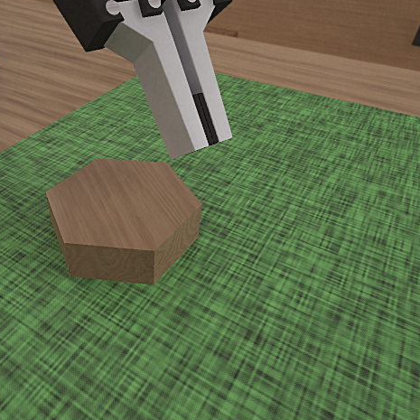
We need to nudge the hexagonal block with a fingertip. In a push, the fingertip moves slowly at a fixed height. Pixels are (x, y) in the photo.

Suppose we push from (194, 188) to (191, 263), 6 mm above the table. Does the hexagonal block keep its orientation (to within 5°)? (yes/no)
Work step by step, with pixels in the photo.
In the photo, it goes mostly down.
The center of mass is at (122, 214). Projected to the push's height, it's at (123, 220).
The push's line passes right of the center of mass.
Pushing down, right of the center of mass, turns it clockwise.
Answer: no
